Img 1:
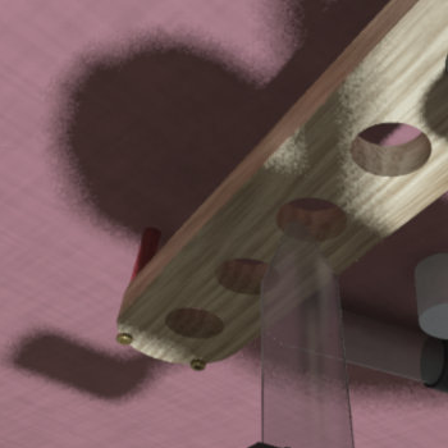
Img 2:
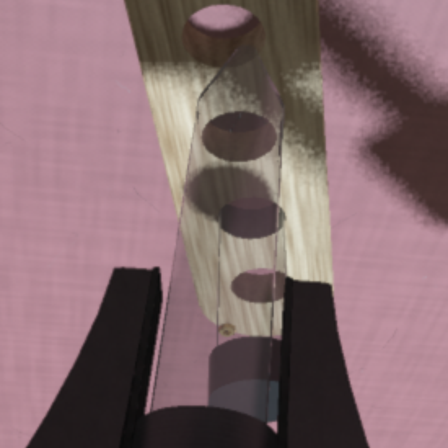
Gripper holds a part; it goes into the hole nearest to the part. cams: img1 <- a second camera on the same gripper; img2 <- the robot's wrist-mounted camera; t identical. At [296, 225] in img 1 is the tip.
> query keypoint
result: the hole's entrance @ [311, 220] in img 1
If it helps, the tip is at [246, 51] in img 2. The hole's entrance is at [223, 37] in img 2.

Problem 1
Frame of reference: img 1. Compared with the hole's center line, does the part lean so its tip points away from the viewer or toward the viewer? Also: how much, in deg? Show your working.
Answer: If it were straight, the part would be seen about 54° from end-on
It's seen about 55° from end-on
Its back end leans 55 - 54 = 1° away from the viewer, so its tip points toward the viewer
Answer: 1° toward
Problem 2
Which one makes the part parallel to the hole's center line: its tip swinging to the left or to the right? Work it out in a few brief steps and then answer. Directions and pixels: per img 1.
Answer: Tip at [296, 225]
30 mm back along its center line: [304, 385]
If it were straight, that would be at [286, 384]
The difference has a component of 18.6 px to the right
At about 6.31 px/mm, that's 18.6 / 6.31 = 2.9 mm
Its back end leans asin(2.9 / 30) = 6° that way, so its tip points to the left
Answer: right
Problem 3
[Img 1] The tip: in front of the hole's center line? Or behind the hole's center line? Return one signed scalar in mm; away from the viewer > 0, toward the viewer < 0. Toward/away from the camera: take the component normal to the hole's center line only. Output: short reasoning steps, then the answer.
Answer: Img 1: tip at [296, 225], hole at [311, 220]
Img 2: tip at [246, 51], hole at [223, 37]
Let g be the gap along the axis, d the offset away from img 1's camera, and s the offset to the right in img 1
s ≈ -2.9 mm
In img 1 it looks 1.2 mm out along the axis: 0.8 g + 0.59 d + 0.01 s = 1.2
In img 2 it looks 2.4 mm out along the axis: 0.66 g - 0.58 d + 0.47 s = 2.4
Solving: g = 3.4 mm, d = -2.6 mm
Answer: -2.6
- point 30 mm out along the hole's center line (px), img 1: [305, 371]
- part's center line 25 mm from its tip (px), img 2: [234, 172]
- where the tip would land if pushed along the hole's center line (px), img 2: [246, 38]
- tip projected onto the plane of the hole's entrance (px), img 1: [297, 211]
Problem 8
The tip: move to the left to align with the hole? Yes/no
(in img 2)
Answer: yes
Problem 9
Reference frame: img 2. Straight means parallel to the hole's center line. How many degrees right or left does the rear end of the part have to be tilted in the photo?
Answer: 5° right.
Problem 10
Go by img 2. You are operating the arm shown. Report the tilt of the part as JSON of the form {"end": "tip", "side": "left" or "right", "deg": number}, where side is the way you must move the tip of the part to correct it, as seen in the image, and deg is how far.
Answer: {"end": "tip", "side": "left", "deg": 5}
